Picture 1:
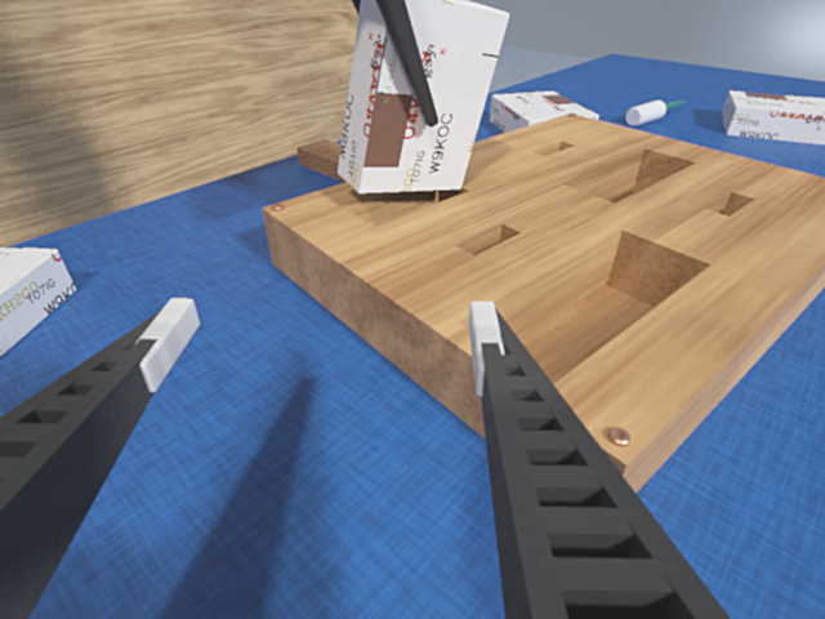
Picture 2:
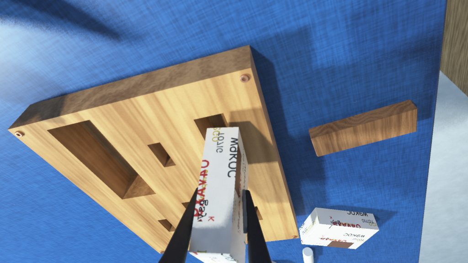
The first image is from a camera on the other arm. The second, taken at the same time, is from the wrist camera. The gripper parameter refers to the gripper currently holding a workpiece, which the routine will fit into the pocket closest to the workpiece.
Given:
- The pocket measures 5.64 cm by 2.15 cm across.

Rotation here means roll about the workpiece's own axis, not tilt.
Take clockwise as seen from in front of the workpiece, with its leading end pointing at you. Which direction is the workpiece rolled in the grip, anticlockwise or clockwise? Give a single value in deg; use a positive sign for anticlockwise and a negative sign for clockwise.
-11.7
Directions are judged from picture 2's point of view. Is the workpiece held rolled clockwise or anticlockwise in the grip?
Anticlockwise
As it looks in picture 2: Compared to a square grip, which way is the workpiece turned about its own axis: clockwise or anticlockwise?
Anticlockwise
